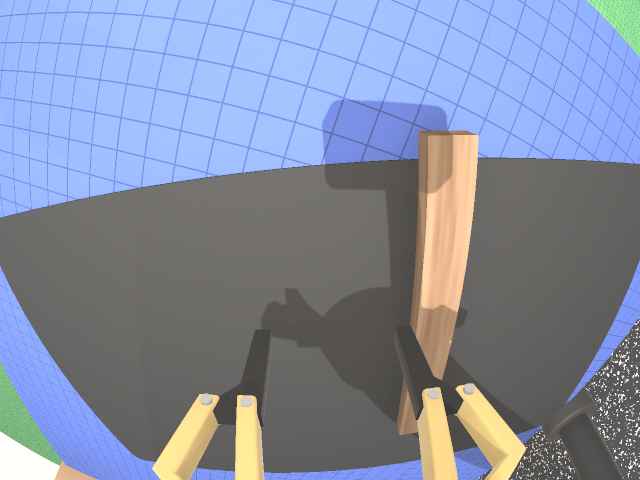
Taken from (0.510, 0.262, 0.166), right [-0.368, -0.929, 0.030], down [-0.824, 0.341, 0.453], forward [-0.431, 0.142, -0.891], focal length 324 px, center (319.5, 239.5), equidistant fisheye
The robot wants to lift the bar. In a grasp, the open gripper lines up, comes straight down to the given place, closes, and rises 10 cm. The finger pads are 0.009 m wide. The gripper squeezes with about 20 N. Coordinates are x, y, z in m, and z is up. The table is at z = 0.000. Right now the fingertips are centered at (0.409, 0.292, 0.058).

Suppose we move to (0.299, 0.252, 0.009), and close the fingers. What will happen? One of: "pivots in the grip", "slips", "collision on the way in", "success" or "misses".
success

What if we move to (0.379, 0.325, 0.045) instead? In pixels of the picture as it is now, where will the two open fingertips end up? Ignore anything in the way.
(246, 369) and (346, 369)

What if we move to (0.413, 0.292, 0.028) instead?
(274, 292) and (380, 290)

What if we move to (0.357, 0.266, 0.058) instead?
(359, 386) and (456, 376)

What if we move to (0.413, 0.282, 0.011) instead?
(291, 269) and (391, 268)
